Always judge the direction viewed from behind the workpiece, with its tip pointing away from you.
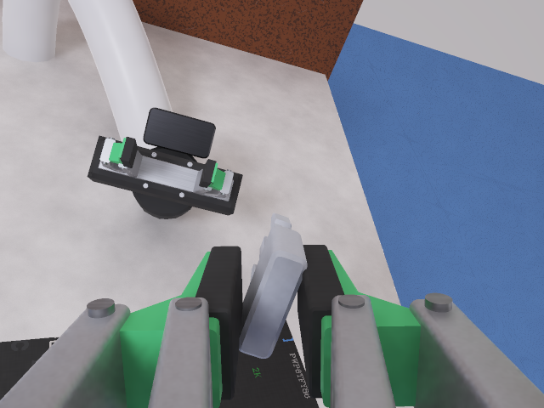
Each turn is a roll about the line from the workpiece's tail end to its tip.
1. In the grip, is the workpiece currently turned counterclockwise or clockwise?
clockwise

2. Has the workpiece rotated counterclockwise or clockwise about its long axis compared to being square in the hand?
clockwise
